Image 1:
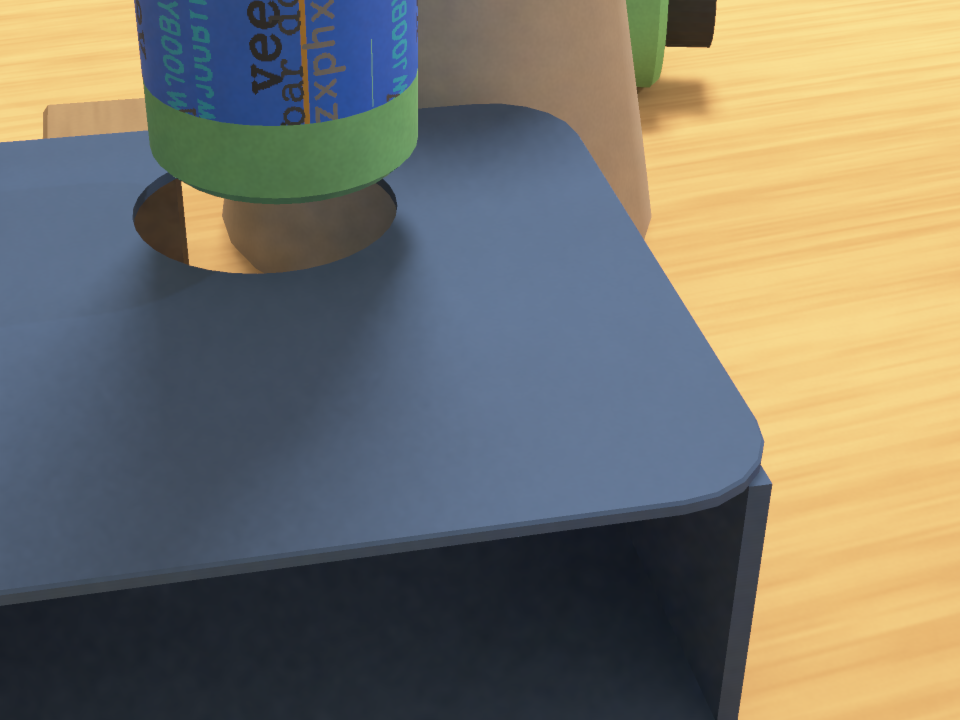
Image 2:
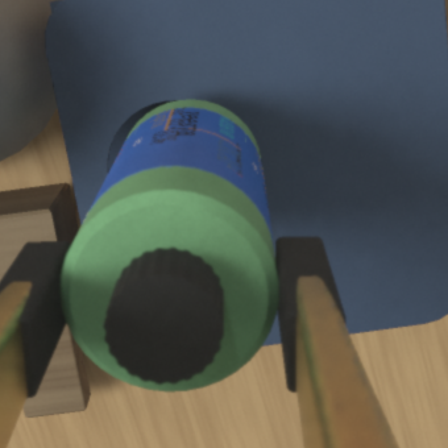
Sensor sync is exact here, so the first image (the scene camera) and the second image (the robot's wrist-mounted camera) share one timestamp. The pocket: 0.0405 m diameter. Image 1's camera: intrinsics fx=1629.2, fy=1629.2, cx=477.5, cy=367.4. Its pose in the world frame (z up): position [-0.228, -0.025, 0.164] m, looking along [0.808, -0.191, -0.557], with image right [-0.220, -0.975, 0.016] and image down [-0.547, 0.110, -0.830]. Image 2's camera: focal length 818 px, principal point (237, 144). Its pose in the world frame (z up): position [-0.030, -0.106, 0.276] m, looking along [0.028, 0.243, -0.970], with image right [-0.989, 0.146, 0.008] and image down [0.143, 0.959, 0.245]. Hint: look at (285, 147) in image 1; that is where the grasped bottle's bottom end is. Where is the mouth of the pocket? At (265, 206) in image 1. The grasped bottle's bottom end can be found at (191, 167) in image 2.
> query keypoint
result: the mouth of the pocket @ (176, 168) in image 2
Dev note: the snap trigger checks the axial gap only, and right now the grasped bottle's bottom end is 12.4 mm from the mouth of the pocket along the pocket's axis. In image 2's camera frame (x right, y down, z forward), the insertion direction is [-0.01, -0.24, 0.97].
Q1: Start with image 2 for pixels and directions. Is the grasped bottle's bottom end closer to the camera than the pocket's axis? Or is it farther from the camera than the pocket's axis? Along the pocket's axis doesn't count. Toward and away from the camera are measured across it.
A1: closer
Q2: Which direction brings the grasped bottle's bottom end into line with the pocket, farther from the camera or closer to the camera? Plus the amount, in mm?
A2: 5 mm farther
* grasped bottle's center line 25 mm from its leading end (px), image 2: (186, 194)
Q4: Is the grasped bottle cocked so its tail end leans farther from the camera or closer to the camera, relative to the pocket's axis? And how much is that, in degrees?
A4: 0°
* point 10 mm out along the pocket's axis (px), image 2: (173, 177)
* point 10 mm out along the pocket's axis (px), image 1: (262, 148)
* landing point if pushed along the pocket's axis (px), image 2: (193, 155)
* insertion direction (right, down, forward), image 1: [-0.02, 0.83, 0.56]
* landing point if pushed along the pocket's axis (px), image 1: (289, 222)
